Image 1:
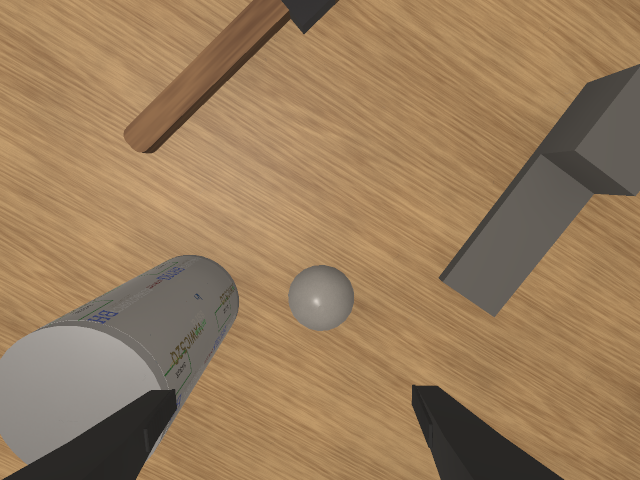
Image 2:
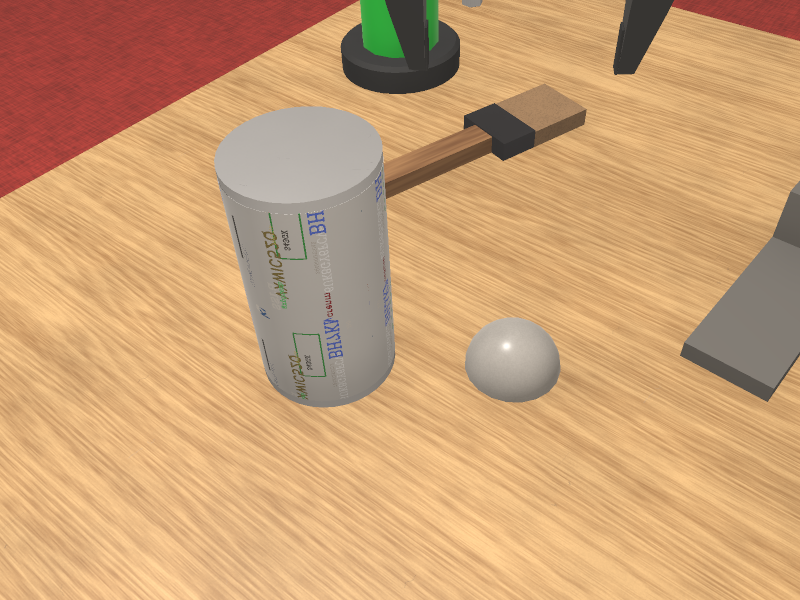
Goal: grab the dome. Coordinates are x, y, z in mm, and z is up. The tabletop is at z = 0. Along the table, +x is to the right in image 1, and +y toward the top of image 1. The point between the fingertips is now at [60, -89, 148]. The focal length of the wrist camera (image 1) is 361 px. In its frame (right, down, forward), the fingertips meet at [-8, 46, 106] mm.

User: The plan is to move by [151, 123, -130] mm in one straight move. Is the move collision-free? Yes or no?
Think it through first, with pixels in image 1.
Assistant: Path of the gripper's tip: [293, 396] to [565, 74]
Height above the table: 148 mm to 18 mm
After 194 mm, a finger hits the stepped block at [607, 108].
Answer: No

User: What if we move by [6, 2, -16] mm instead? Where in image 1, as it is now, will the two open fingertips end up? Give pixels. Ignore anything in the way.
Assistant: [212, 363] and [416, 359]

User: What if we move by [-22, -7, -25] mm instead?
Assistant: [144, 375] and [333, 371]

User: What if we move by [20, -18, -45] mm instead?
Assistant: [267, 374] and [430, 371]
